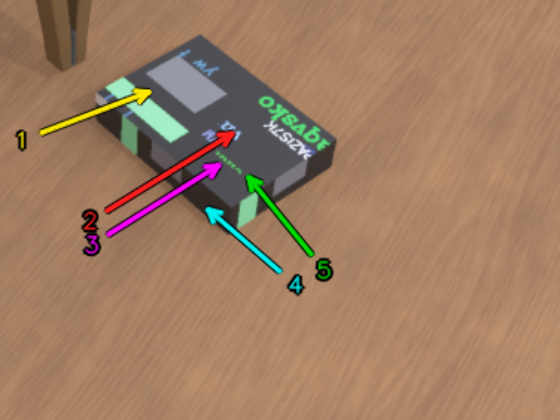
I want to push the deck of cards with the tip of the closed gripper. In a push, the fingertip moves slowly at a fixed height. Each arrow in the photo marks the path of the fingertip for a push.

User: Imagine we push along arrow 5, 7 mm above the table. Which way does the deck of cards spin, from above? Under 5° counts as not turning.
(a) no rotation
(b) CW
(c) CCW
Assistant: a
